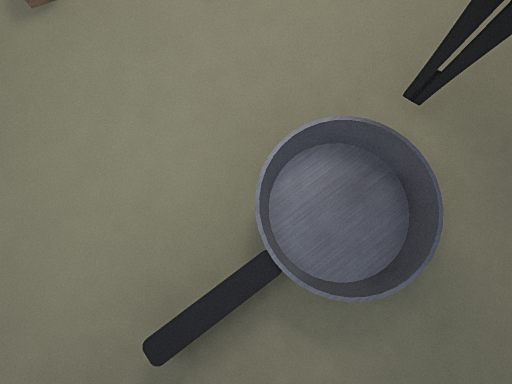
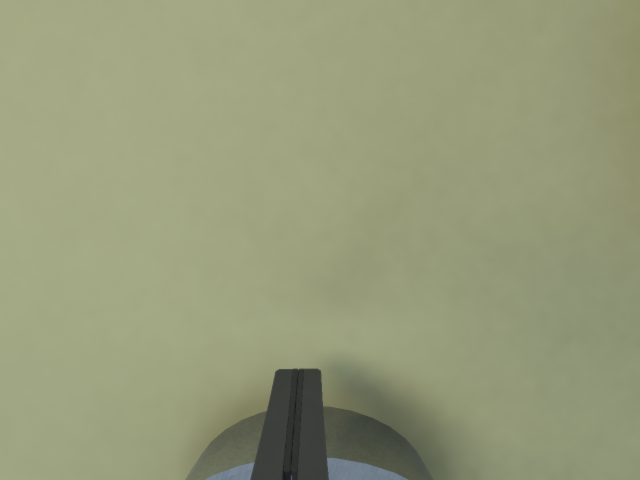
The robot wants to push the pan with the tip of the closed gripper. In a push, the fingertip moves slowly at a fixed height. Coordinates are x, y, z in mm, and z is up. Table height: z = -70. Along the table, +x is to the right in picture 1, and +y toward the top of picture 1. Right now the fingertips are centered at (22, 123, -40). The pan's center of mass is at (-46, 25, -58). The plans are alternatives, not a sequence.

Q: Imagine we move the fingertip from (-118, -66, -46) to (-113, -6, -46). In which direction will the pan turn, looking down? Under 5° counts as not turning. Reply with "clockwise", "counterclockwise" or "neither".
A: clockwise

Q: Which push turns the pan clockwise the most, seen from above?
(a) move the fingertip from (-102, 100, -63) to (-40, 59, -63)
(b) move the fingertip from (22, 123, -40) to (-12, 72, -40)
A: (a)

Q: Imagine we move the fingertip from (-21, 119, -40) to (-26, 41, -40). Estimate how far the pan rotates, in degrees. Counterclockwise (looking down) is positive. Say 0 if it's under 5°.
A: -17

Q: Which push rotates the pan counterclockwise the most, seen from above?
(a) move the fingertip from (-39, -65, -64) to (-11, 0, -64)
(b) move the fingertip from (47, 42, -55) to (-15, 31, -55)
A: (a)

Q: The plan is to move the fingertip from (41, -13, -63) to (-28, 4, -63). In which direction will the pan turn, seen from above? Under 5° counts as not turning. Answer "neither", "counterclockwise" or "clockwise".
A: clockwise

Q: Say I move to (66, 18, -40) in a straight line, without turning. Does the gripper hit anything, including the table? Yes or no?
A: No
